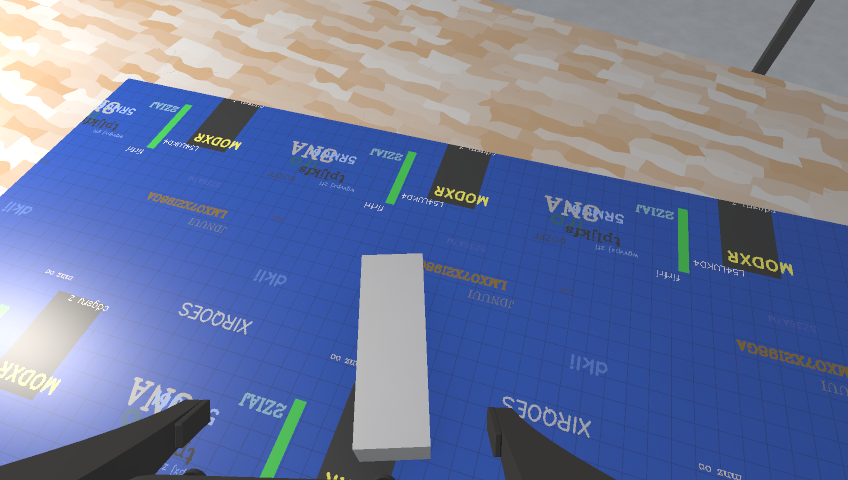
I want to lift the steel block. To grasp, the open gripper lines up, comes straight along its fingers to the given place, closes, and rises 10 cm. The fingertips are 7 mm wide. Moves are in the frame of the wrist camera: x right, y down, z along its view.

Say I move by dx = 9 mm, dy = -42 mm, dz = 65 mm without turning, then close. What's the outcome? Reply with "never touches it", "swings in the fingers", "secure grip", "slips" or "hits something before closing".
never touches it

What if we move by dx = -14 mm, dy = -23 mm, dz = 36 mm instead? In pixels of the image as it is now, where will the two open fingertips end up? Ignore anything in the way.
[217, 315] and [438, 320]

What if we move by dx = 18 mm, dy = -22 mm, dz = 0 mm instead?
[270, 337] and [547, 344]
